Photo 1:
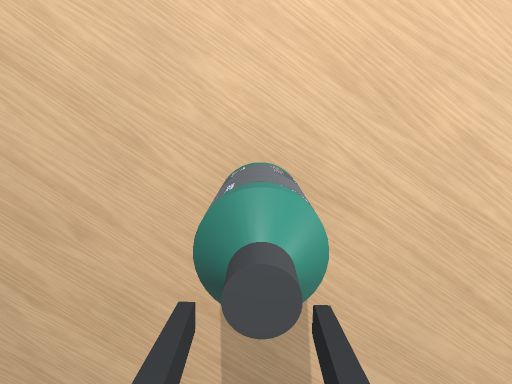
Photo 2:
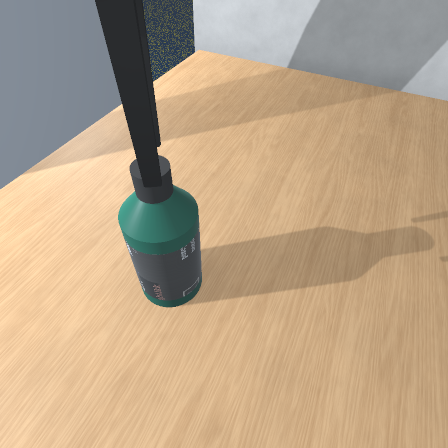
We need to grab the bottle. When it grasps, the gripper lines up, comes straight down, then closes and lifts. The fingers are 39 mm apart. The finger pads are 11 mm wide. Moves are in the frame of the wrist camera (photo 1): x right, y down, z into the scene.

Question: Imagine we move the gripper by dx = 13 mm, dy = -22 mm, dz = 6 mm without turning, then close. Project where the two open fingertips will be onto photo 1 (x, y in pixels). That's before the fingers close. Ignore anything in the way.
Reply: (236, 246) and (347, 249)

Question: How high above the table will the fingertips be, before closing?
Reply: 146 mm

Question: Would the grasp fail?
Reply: Yes
